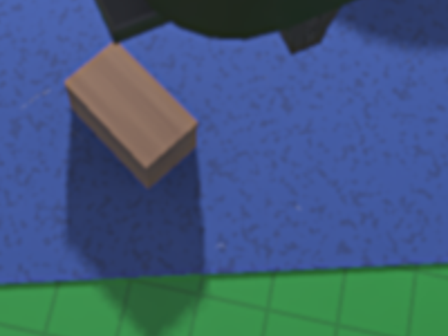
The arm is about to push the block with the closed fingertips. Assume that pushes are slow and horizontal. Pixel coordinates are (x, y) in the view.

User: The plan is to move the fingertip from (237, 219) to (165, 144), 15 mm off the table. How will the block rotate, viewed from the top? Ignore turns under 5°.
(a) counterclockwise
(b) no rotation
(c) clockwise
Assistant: b
